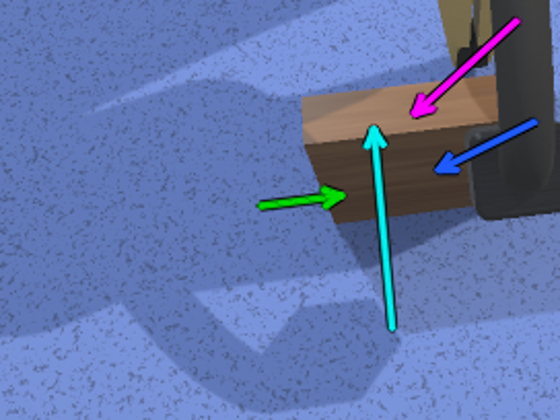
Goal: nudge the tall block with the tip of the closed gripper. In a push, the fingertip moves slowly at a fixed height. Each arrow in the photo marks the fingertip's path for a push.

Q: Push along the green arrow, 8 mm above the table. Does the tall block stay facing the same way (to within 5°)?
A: Yes.
